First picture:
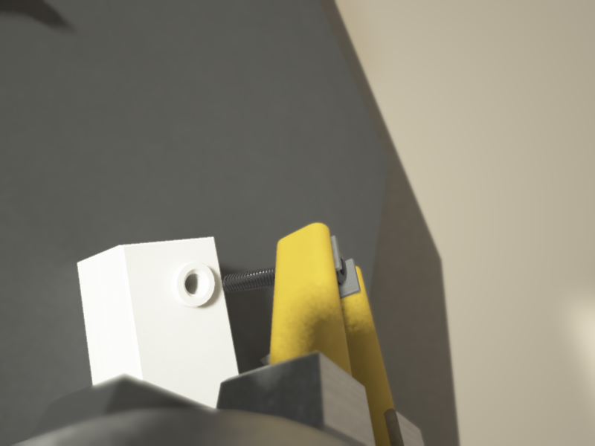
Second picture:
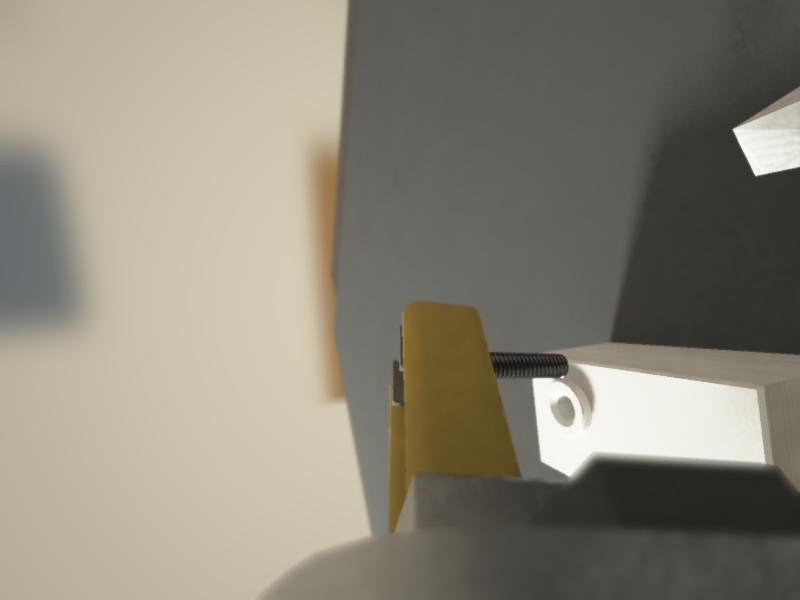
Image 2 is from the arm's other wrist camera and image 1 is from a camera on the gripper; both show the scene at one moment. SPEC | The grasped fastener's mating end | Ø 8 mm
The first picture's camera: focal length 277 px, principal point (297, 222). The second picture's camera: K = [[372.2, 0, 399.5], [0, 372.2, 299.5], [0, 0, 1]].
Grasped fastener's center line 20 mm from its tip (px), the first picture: (266, 277)
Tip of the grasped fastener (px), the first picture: (228, 283)
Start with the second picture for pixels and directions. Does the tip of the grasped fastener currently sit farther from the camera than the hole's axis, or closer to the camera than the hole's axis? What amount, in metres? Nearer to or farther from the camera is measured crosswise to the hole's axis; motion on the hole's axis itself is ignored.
Closer, 0.0075 m
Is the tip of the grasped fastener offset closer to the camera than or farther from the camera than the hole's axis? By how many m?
Closer, 0.0075 m
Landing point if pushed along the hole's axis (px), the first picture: (226, 284)
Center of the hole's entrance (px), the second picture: (562, 408)
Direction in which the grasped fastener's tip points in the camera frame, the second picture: [0.94, 0.07, 0.32]
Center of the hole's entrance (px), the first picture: (196, 283)
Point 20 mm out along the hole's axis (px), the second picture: (509, 419)
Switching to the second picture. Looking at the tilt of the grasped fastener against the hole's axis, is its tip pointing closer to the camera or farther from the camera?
Farther
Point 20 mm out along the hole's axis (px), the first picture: (230, 276)
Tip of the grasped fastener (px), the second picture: (560, 366)
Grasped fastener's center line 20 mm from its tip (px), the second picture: (506, 365)
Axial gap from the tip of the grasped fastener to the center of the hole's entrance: 0.0017 m
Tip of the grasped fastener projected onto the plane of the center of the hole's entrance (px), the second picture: (564, 365)
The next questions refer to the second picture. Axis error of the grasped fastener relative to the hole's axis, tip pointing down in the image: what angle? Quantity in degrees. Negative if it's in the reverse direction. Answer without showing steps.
8
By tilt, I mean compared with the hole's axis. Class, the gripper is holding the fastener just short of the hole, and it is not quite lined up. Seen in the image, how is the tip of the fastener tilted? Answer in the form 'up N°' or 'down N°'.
down 8°
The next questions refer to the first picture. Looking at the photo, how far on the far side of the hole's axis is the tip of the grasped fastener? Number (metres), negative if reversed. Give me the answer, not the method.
0.0148
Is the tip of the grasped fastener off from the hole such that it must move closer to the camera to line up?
Yes
